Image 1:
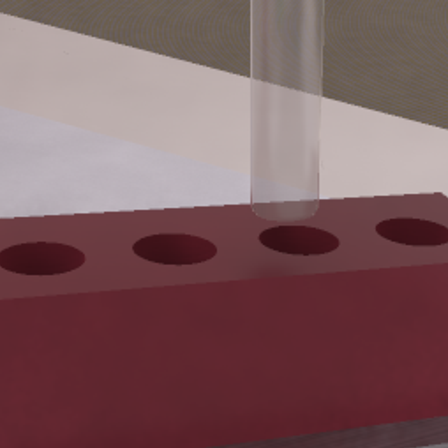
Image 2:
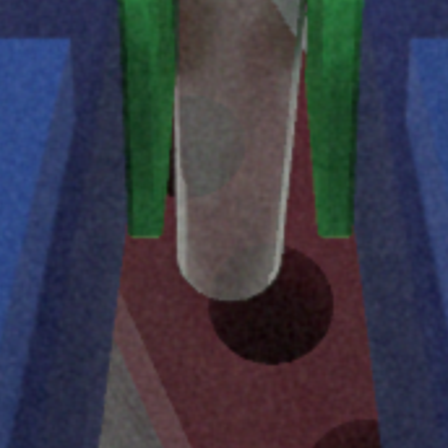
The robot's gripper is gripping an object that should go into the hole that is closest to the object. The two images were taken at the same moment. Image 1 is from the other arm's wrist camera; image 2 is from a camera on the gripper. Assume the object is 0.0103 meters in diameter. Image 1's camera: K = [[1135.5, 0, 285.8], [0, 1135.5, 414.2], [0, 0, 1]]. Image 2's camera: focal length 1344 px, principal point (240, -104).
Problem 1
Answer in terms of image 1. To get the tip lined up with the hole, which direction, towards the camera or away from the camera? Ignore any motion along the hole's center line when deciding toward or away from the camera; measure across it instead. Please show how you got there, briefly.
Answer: Image 1: tip at (284, 211), hole at (299, 239)
Image 2: tip at (229, 257), hole at (270, 302)
Let g be the gap along the axis, d the offset away from image 1's camera, and s the offset to the right in image 1
s ≈ -2.6 mm
In image 1 it looks 4.1 mm out along the axis: 0.93 g + 0.36 d = 4.1
In image 2 it looks -4.3 mm across the axis (right is positive): 0.99 d + 0.13 s = -4.3
Solving: g = 6.0 mm, d = -4.0 mm
So: Away

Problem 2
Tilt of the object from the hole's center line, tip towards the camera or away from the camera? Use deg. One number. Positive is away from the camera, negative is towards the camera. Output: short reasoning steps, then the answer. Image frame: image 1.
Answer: If it were straight, the object would be seen about 70° from end-on
It's seen about 72° from end-on
Its upper end leans 72 - 70 = 2° away from the camera, so its tip points towards the camera
So: -2

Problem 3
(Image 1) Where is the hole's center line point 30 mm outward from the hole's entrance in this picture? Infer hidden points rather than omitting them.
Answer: (313, 44)

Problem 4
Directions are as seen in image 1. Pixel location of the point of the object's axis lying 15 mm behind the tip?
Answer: (285, 112)

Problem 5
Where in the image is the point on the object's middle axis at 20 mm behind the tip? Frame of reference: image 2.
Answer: (233, 148)

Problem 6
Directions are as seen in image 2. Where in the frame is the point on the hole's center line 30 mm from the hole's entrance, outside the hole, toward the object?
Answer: (276, 159)

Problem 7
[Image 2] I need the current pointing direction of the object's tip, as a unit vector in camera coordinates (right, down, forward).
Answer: [-0.03, 0.68, 0.73]

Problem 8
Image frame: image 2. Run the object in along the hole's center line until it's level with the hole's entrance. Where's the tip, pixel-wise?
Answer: (229, 281)

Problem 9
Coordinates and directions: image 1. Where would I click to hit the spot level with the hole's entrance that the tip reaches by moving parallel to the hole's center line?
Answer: (282, 248)

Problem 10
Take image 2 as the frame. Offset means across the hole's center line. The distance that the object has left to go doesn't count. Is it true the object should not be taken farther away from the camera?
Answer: Yes

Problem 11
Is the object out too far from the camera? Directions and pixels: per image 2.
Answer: Yes
